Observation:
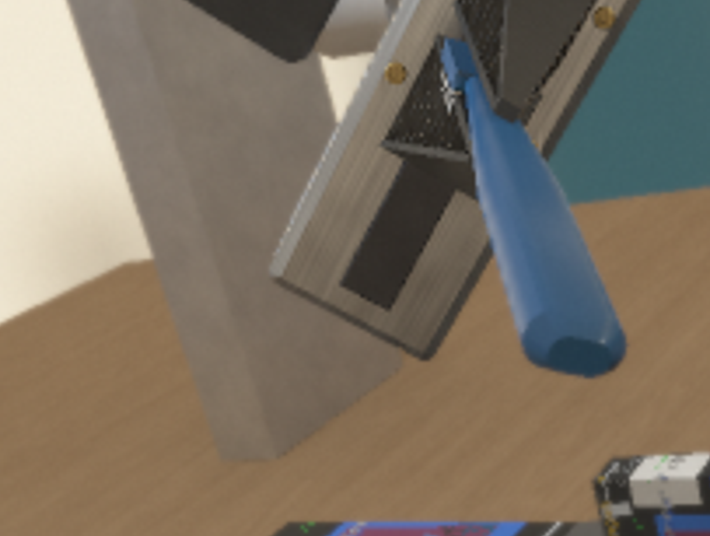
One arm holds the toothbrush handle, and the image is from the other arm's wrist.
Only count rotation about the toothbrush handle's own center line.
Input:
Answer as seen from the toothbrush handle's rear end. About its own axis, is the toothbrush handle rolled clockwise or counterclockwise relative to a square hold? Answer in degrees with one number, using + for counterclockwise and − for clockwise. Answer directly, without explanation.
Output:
-14.9
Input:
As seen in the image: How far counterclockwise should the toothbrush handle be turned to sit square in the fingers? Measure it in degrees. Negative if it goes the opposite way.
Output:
-14.9
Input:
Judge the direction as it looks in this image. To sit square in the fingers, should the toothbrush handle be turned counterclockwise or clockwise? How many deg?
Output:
14.9° clockwise
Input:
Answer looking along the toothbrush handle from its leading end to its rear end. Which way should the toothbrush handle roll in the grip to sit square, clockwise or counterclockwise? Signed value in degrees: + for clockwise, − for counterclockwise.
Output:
14.9
